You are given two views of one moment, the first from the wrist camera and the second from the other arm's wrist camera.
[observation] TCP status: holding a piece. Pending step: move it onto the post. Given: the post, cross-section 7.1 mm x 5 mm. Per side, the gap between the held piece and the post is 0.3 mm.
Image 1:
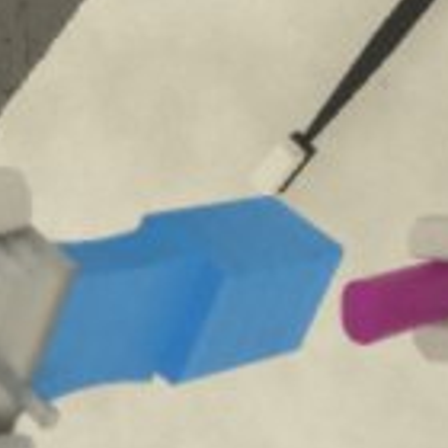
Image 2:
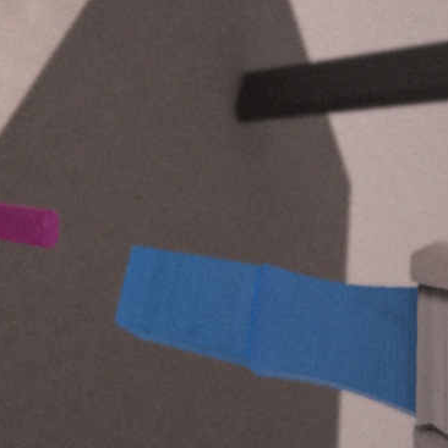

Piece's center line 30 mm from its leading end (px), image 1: (75, 317)
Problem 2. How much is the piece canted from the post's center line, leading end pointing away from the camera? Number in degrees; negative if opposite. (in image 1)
-2
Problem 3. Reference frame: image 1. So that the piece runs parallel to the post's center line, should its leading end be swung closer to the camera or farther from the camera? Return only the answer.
Farther
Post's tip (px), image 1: (358, 313)
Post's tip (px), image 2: (52, 229)
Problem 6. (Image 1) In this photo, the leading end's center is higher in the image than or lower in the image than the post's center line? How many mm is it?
Higher, 5.9 mm
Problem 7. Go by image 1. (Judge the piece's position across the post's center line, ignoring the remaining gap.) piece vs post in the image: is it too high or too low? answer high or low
high
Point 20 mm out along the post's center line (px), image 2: (152, 245)
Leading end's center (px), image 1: (284, 272)
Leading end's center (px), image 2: (135, 291)
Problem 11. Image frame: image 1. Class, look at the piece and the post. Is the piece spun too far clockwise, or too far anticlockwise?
clockwise
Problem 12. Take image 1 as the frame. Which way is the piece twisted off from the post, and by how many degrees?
Clockwise, 28°
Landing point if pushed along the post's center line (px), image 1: (379, 249)
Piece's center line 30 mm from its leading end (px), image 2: (351, 337)
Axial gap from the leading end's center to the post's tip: 18.4 mm
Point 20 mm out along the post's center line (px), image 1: (253, 344)
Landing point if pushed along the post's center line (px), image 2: (43, 271)
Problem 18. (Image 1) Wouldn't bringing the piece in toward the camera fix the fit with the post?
No
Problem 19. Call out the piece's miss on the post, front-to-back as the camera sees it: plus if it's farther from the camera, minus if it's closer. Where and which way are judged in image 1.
-4.8 mm
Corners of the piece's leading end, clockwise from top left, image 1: (269, 191), (348, 248), (298, 354), (224, 293)
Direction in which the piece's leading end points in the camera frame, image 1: [0.71, -0.01, 0.71]
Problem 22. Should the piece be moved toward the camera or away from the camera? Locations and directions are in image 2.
away from the camera
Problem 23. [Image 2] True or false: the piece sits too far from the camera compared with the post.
False
